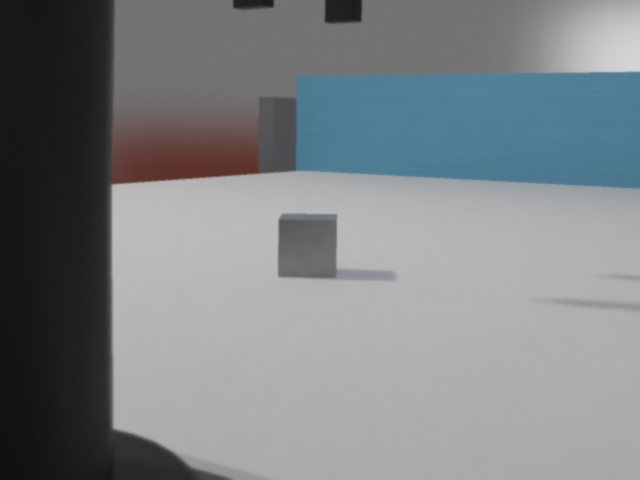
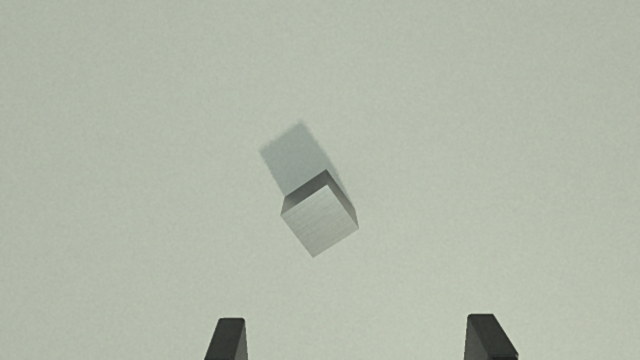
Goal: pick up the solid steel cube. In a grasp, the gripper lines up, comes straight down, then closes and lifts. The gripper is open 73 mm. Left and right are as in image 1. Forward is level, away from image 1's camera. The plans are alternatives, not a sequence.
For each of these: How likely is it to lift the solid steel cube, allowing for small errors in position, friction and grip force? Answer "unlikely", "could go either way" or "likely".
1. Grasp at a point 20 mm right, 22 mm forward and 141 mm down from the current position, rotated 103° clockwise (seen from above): unlikely
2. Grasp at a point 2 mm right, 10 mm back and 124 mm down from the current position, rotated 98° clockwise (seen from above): unlikely
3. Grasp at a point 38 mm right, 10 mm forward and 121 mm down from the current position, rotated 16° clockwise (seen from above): unlikely
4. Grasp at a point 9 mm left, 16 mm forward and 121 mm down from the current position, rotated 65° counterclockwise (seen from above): likely
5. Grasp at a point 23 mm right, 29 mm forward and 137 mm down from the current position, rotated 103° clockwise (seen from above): unlikely
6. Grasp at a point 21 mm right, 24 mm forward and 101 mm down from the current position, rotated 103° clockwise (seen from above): unlikely
